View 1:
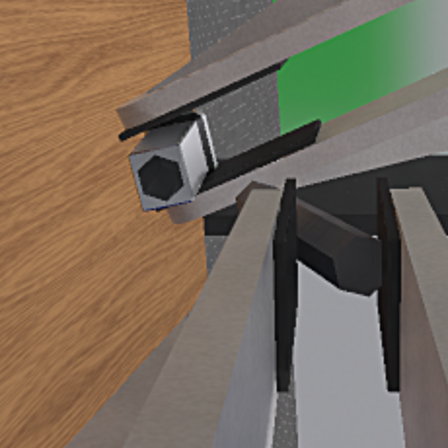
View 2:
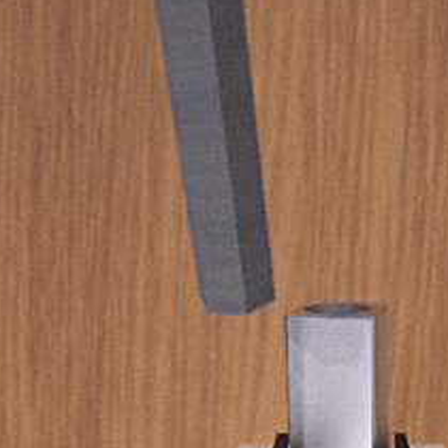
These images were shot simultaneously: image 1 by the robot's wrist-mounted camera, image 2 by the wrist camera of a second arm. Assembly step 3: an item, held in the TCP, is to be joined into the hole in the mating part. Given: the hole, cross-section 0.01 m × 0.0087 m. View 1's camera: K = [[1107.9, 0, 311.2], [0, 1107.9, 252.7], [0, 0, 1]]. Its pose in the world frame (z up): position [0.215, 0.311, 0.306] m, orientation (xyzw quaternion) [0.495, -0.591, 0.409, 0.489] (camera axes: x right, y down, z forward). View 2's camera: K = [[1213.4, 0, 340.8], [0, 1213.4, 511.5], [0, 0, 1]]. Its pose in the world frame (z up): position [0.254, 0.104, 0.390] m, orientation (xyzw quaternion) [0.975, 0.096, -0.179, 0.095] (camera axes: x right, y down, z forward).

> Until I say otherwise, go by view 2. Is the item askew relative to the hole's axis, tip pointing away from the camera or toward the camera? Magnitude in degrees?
18 degrees away
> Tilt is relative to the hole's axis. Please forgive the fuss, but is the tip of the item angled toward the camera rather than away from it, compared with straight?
No
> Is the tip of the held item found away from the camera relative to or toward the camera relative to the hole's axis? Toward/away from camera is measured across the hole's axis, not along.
Toward
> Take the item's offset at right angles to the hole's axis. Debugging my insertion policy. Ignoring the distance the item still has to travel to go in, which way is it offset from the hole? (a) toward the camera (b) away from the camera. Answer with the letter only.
a
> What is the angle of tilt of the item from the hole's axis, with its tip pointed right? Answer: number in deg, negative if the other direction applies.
+4
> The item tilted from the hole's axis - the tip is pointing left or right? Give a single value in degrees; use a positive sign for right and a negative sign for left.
+4
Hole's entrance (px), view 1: (160, 178)
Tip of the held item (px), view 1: (257, 203)
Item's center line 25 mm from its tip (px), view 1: (292, 224)
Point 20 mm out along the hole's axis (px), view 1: (144, 201)
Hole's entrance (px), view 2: (338, 308)
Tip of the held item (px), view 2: (237, 297)
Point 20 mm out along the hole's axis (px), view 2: (335, 156)
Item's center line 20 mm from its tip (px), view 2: (216, 138)
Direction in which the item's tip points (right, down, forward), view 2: [0.07, 0.79, 0.61]
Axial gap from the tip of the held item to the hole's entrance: 4.3 mm
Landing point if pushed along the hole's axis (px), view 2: (238, 332)
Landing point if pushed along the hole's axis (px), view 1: (259, 198)
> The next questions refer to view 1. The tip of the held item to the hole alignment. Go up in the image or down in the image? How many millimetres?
4.2 mm up
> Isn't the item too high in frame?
No
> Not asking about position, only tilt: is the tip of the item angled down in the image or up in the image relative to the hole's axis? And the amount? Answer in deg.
5 degrees down
